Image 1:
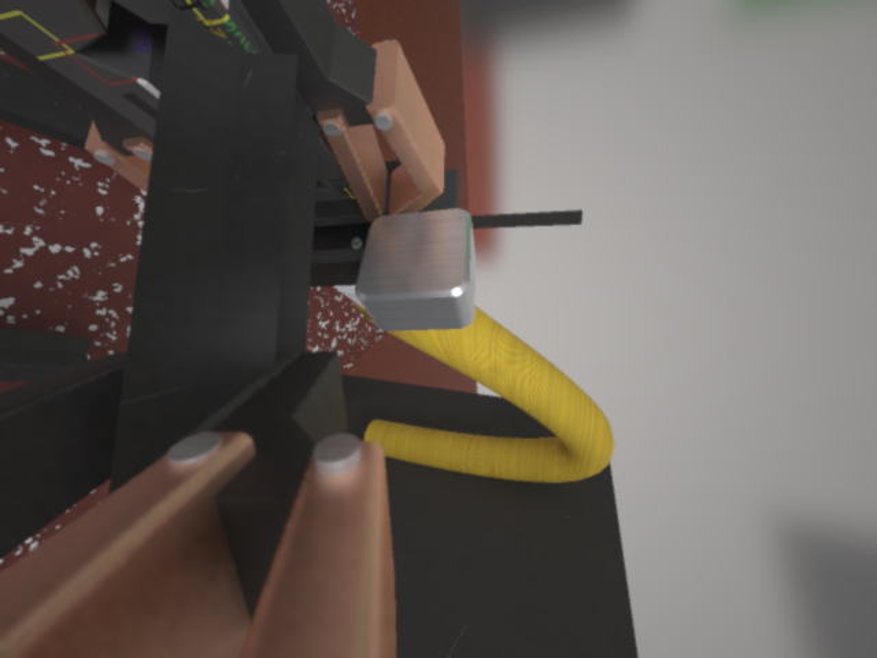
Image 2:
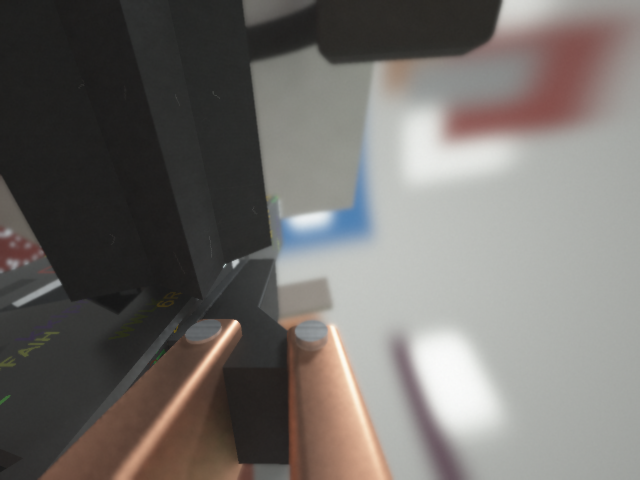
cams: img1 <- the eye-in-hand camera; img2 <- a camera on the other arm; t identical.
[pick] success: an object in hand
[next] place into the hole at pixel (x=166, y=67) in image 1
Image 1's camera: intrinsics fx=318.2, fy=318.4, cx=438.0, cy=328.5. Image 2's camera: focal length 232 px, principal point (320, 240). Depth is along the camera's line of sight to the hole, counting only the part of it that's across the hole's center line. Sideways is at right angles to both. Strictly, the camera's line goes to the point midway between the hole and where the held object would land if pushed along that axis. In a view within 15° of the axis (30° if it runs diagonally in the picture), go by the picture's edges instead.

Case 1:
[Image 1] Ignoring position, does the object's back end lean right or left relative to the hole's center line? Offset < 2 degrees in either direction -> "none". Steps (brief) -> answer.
Tip at (246, 87)
50 mm back along its center line: (225, 302)
If it were straight, that would be at (229, 302)
The difference has a component of 2.8 px left
At about 5.66 px/mm, that's 2.8 / 5.66 = 0.5 mm
Its back end leans asin(0.5 / 50) = 1° that way, so its tip points right
Final answer: none
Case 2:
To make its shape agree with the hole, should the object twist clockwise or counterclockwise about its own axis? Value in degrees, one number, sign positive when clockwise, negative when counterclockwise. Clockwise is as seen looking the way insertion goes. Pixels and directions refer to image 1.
0
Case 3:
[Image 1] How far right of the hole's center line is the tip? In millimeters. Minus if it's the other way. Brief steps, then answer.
Tip at (246, 87), hole at (166, 67)
Gap along the axis ≈ 4.6 mm
Pushed straight in, it lands at (247, 69)
Its miss has a component of 85.7 px right
Scale that way ≈ 5.92 px/mm
Offset = 85.7 / 5.92 = 14.5 mm
Final answer: +14.5
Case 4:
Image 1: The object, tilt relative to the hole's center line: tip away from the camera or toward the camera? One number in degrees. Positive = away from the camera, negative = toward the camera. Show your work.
If it were straight, the object would be seen about 52° from end-on
It's seen about 52° from end-on
Its back end leans 52 - 52 = 0°
Final answer: 0
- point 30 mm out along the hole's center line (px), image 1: (153, 190)
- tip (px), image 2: (187, 257)
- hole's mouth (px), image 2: (124, 268)
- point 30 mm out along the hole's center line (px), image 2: (66, 123)
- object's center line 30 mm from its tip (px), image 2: (138, 86)
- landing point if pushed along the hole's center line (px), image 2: (192, 276)
